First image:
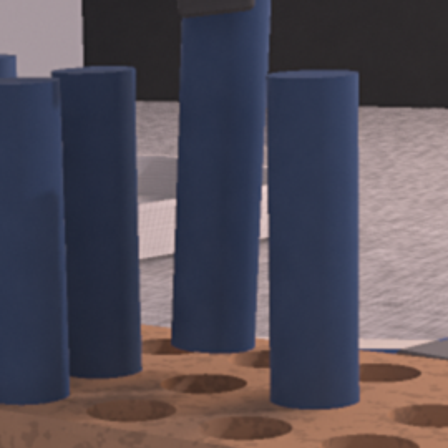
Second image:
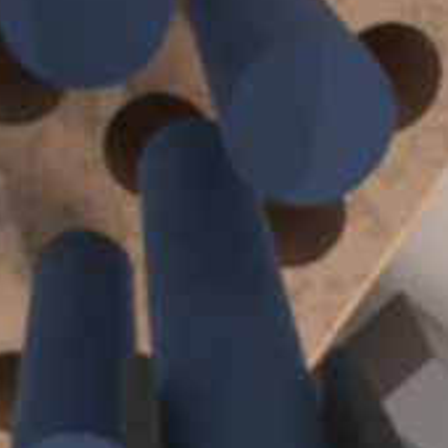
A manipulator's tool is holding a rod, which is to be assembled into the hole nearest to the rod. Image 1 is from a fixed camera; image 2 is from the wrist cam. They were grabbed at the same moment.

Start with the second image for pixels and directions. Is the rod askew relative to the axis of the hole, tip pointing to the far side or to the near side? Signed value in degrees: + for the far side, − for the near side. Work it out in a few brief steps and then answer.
If it were straight, the rod would be seen about 19° from end-on
It's seen about 23° from end-on
Its back end leans 23 - 19 = 4° to the far side, so its tip points to the near side
So: -4

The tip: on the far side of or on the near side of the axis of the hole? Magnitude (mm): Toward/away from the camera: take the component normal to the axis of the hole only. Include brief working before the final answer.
The second image: tip at [193, 171], hole at [157, 147]
The first image: tip at [212, 344], hole at [203, 383]
Let g be the gap along the axis, d the offset away from the second image's camera, and s the offset to the right in the second image
s ≈ 4.5 mm
In the second image it looks 4.0 mm out along the axis: 0.31 g + 0.95 d - 0.04 s = 4.0
In the first image it looks 7.4 mm out along the axis: 0.97 g + 0.03 d + 0.23 s = 7.4
Solving: g = 6.5 mm, d = 2.3 mm
So: 2.3 mm to the far side
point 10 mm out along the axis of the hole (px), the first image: [202, 331]
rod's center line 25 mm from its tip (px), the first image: [217, 214]
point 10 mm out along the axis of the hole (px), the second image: [160, 169]
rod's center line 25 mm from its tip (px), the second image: [207, 248]
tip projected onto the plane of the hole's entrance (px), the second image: [190, 156]
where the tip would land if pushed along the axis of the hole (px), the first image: [213, 377]

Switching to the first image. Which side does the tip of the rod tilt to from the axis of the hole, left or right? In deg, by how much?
3° left

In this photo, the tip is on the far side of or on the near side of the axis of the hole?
far side
